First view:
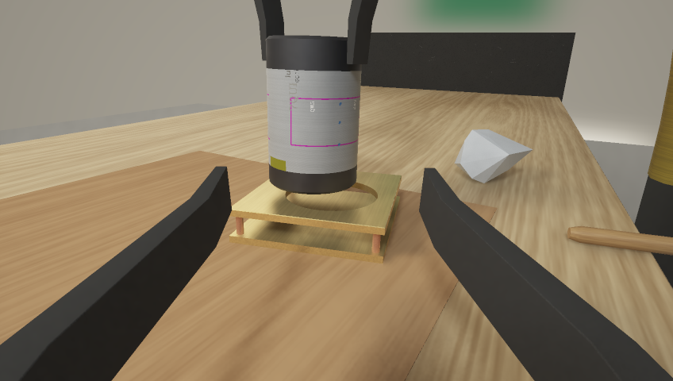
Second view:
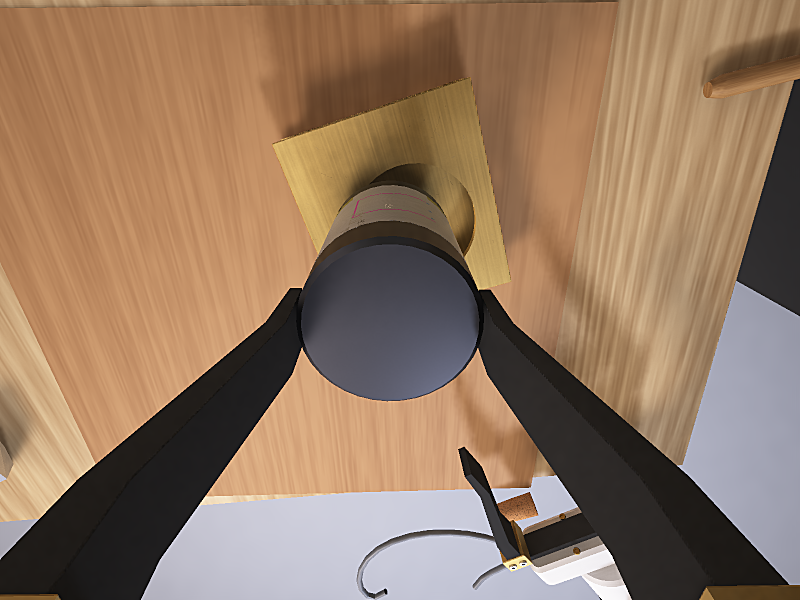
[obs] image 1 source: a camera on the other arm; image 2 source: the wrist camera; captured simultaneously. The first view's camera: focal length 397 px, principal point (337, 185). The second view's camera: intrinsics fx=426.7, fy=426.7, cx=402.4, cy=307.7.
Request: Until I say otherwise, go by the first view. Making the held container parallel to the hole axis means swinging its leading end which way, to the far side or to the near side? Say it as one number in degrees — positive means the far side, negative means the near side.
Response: 1
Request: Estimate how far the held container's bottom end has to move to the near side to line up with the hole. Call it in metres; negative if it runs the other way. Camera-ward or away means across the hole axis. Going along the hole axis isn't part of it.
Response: 0.0032
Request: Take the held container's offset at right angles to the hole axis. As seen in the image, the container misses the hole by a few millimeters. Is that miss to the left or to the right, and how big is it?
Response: To the left, 13.9 mm
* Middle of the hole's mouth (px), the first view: (331, 193)
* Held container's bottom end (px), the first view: (313, 181)
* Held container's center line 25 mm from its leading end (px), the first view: (313, 148)
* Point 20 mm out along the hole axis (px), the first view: (332, 167)
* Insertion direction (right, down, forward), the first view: [-0.02, 0.95, 0.32]
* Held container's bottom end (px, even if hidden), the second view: (391, 239)
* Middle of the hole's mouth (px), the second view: (415, 226)
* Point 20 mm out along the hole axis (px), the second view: (417, 237)
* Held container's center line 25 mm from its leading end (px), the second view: (391, 255)
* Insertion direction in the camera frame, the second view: [-0.02, -0.46, 0.89]
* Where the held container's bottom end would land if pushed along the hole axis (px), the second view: (391, 235)
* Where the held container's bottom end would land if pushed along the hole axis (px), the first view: (313, 191)
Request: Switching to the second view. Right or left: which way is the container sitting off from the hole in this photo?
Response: left
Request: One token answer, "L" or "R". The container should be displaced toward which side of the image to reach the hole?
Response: R
